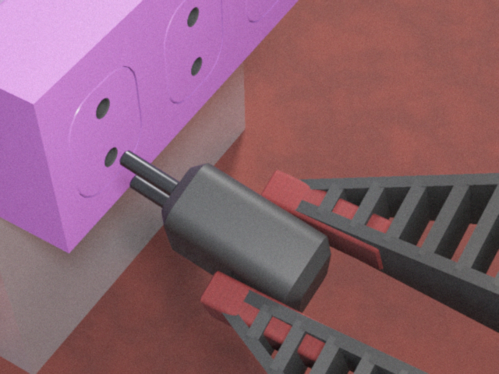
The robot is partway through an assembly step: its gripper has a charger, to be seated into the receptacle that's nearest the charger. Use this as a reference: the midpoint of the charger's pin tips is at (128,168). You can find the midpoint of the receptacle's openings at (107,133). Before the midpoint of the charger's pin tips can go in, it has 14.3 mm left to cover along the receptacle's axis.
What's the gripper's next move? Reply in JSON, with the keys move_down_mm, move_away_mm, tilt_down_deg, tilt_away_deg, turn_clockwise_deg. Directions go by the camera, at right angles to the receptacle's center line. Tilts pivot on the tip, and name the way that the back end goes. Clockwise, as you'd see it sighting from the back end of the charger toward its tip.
{"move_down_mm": -5.9, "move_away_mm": 7.9, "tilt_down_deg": -6, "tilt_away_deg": -10, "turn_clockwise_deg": 20}
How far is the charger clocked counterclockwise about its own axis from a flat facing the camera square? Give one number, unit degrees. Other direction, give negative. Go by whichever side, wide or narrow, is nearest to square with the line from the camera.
-11
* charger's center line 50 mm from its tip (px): (293,273)
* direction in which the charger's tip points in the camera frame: [-0.84, -0.52, 0.18]
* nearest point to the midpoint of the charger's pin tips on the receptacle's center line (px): (150,154)
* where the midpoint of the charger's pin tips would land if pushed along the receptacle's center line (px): (84,147)
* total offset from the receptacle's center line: 10 mm
